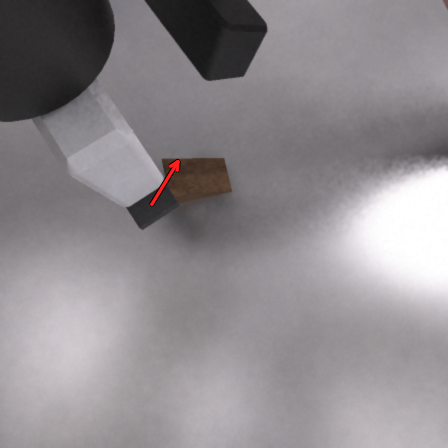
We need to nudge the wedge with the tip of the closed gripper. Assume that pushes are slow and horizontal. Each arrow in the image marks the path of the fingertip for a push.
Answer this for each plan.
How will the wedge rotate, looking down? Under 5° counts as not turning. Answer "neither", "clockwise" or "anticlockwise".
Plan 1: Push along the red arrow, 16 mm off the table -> clockwise
